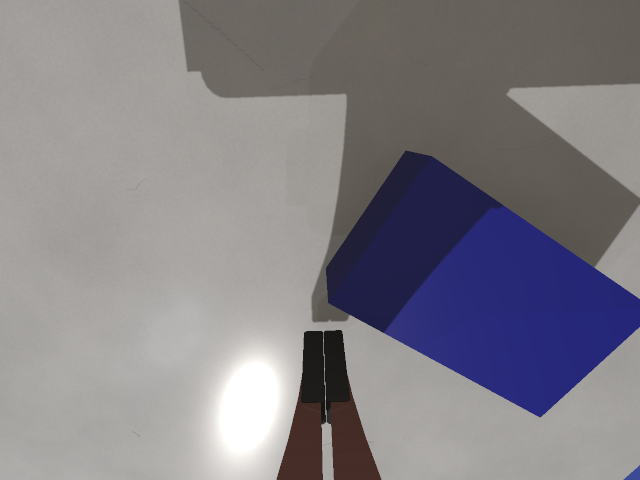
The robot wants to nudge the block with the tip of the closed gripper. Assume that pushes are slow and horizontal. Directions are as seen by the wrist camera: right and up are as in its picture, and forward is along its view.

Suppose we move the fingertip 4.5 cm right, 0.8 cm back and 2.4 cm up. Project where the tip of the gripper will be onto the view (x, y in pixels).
[457, 279]

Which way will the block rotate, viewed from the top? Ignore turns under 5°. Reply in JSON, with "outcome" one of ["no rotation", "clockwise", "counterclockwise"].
{"outcome": "clockwise"}
